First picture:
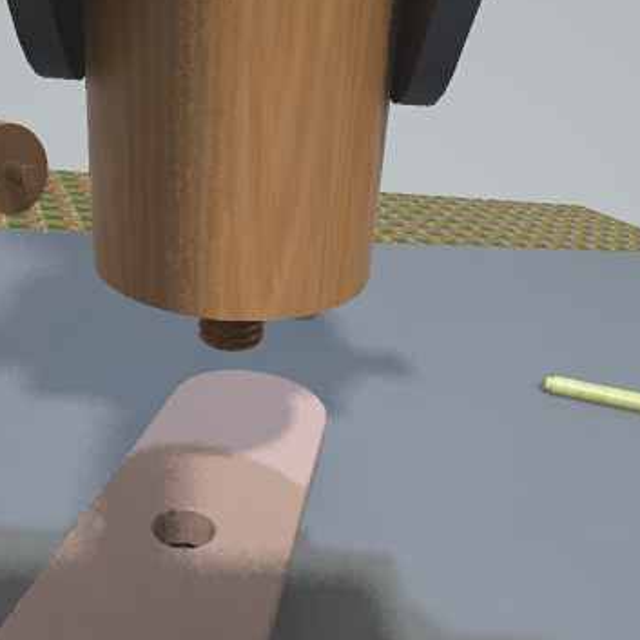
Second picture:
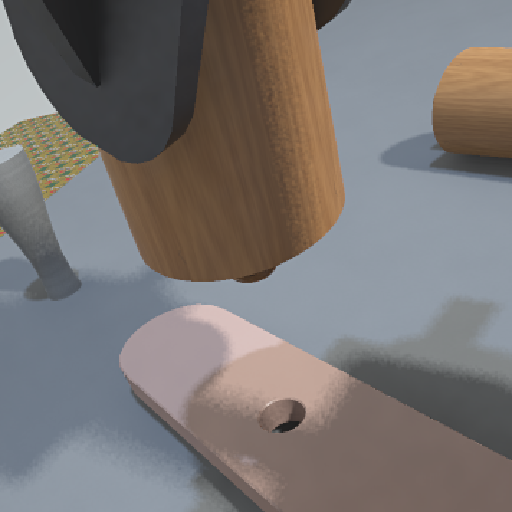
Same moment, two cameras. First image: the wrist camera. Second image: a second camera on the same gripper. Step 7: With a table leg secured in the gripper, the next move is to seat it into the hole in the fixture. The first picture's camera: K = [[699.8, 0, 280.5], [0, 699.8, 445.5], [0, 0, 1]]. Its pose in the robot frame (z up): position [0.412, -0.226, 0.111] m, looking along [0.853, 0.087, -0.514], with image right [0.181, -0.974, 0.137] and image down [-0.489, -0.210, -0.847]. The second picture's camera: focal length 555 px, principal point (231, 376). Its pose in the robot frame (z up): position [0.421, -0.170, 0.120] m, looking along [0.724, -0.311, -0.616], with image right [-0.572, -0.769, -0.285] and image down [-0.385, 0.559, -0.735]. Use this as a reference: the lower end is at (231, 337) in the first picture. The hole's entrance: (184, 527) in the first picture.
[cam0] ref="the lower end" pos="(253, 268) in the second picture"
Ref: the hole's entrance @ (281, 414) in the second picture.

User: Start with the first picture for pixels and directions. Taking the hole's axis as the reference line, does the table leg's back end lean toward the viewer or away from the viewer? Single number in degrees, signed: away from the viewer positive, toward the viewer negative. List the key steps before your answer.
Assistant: If it were straight, the table leg would be seen about 67° from end-on
It's seen about 62° from end-on
Its back end leans 67 - 62 = 5° toward the viewer, so its lower end points away from the viewer
Answer: -5

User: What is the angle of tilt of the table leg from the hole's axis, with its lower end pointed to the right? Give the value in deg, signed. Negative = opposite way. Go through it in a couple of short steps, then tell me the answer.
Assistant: Lower end at (231, 337)
30 mm back along its center line: (241, 61)
If it were straight, that would be at (260, 60)
The difference has a component of 19.9 px to the left
At about 10.2 px/mm, that's 19.9 / 10.2 = 2.0 mm
Its back end leans asin(2.0 / 30) = 4° that way, so its lower end points to the right
Answer: 4
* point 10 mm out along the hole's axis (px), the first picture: (189, 469)
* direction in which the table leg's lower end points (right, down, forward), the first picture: [-0.08, 0.80, 0.60]
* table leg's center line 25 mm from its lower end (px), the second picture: (209, 112)
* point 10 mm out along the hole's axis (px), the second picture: (269, 376)
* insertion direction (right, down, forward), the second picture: [0.28, 0.73, 0.62]
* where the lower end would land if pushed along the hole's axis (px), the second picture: (294, 402)
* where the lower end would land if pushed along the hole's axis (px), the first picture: (210, 530)
